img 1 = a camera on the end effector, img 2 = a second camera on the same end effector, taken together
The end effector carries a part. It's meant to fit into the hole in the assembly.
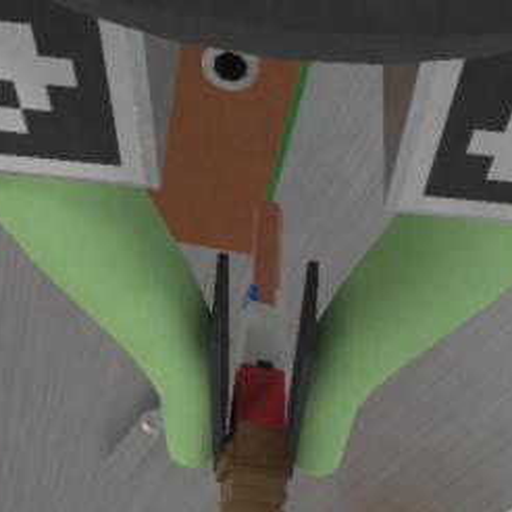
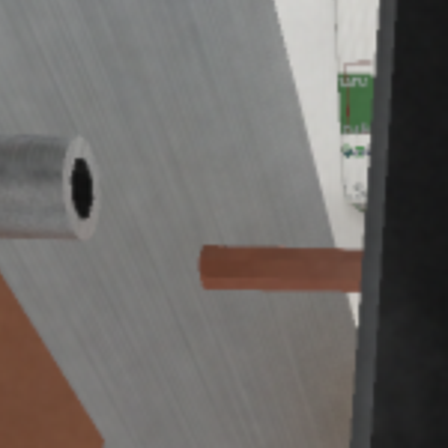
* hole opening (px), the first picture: (230, 67)
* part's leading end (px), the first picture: (269, 209)
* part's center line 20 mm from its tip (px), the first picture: (263, 320)
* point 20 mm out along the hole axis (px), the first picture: (219, 192)
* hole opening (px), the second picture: (82, 188)
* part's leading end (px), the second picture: (204, 267)
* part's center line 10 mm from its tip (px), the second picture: (315, 269)
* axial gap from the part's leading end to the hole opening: 2.7 mm
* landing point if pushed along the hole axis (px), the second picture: (173, 266)
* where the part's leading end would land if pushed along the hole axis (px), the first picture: (270, 195)
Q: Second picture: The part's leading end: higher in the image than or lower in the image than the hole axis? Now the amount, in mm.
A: 6.0 mm lower
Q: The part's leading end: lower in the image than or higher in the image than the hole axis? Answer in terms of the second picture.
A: lower
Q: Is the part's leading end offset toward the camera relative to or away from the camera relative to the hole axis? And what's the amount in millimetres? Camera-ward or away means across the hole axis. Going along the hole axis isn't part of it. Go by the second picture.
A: 23.0 mm away
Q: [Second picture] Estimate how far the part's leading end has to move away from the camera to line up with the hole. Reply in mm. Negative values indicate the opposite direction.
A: -23.0
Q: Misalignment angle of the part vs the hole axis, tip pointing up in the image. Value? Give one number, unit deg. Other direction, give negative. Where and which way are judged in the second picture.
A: 0
